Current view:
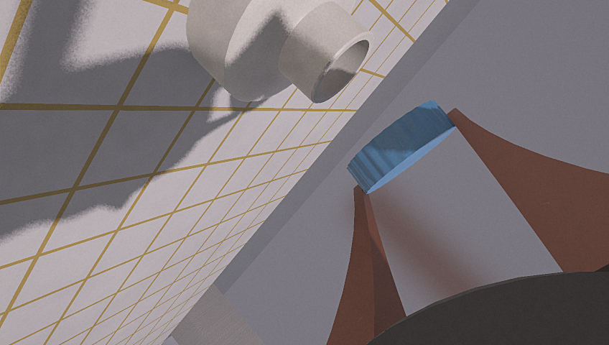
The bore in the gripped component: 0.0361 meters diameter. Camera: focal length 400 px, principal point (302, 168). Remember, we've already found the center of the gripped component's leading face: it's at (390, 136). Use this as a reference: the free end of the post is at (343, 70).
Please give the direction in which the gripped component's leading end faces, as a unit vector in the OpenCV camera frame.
[-0.57, -0.79, 0.22]
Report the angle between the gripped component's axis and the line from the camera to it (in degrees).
81
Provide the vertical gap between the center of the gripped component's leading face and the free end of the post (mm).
31
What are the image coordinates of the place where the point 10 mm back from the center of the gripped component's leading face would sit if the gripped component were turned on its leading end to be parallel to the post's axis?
(410, 154)
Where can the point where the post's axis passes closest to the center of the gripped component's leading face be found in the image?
(403, 123)
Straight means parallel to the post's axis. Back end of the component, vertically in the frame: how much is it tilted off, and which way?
9°, down
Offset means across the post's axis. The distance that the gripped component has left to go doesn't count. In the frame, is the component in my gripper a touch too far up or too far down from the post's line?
down
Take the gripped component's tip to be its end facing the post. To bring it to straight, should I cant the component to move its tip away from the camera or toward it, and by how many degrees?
Tip toward the camera, 2°
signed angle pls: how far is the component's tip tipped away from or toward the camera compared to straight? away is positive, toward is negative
+2°
